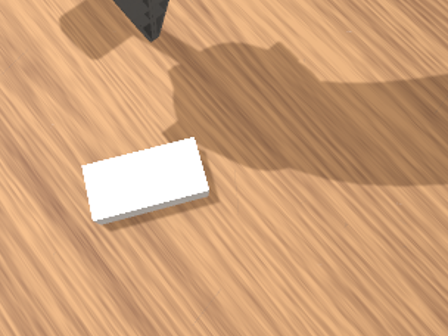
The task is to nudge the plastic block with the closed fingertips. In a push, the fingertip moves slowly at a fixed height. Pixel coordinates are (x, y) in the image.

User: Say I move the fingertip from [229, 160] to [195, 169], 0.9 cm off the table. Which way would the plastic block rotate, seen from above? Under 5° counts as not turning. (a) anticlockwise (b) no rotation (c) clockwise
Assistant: b
